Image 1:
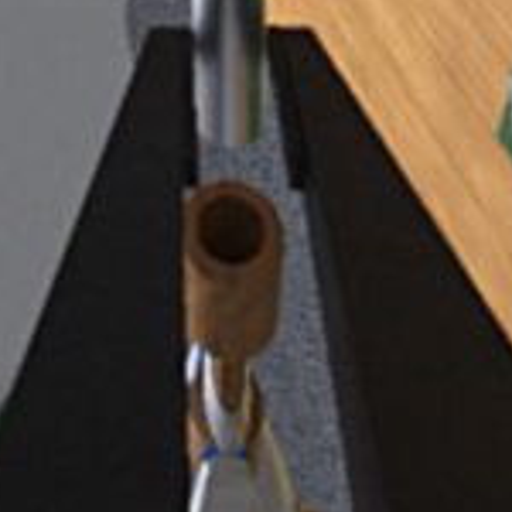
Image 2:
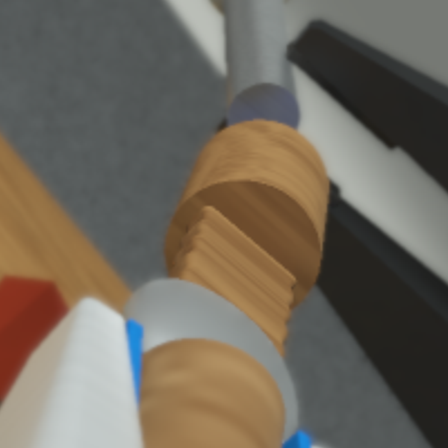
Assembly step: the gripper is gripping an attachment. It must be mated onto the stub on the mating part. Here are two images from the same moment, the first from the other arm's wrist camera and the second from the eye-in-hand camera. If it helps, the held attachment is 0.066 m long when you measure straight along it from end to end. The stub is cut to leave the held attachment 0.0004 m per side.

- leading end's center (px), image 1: (230, 228)
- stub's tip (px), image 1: (230, 120)
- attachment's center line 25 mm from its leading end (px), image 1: (228, 323)
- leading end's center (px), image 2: (259, 187)
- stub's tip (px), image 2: (263, 118)
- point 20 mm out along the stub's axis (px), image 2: (271, 191)
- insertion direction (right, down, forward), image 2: [0.05, -0.66, 0.75]
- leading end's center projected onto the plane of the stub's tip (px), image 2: (252, 110)
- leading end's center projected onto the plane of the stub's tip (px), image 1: (229, 110)

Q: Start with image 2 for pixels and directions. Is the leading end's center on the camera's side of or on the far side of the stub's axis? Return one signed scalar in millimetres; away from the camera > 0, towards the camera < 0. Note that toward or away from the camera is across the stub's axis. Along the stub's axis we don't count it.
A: -1

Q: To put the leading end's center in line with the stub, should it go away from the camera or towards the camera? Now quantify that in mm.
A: 1 mm away

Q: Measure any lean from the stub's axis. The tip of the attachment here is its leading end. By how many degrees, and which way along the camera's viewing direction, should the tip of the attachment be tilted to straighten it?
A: 8° toward the camera

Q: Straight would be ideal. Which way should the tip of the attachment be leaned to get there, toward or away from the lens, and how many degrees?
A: Toward the lens, 8°

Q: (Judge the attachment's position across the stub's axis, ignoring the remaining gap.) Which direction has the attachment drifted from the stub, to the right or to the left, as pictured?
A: It has drifted to the left.

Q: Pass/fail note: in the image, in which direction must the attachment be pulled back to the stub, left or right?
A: Right

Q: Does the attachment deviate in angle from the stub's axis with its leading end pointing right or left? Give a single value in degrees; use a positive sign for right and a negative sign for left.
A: 7

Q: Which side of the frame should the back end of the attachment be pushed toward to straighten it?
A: Right
